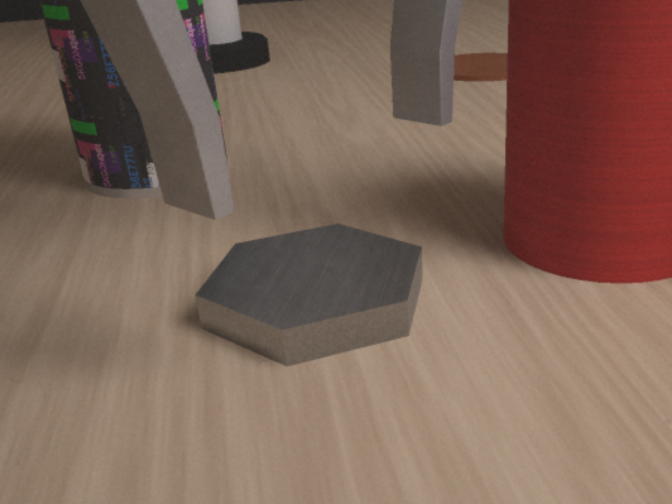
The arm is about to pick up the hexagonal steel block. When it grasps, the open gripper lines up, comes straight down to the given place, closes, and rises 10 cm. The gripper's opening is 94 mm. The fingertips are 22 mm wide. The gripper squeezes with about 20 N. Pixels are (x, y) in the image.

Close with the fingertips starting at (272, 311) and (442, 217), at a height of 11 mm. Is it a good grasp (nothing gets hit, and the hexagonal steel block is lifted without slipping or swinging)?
No.
